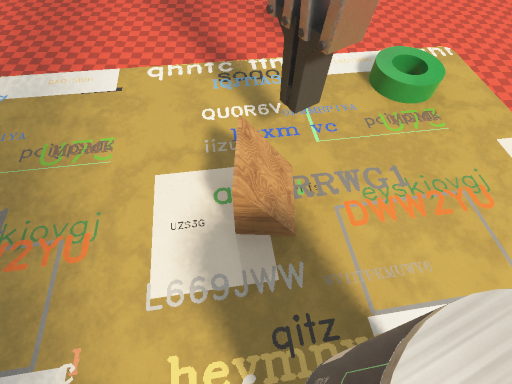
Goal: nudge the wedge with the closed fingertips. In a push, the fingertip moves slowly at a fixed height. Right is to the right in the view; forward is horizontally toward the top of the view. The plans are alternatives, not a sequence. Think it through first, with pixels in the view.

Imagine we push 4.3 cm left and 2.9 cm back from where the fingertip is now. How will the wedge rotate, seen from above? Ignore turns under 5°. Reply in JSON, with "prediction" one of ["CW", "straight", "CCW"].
Center of mass: [258, 183]
Path: [299, 101] to [236, 129]
Looking along the push, its line passes 3.0 cm right of the center of mass.
Pushing on the right turns it counterclockwise.
Answer: {"prediction": "CCW"}

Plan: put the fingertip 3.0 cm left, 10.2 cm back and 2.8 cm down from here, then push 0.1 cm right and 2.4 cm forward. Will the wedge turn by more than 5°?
Center of mass: [258, 183]
Path: [255, 254] to [256, 218]
Looking along the push, its line passes 0.1 cm left of the center of mass.
That leaves almost no lever to turn it.
Answer: No
